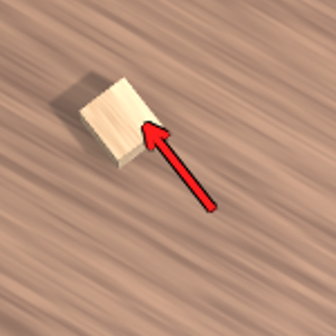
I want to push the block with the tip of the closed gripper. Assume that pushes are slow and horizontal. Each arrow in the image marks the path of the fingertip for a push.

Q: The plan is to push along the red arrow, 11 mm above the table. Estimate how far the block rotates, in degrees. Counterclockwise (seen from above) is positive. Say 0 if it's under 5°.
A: 22
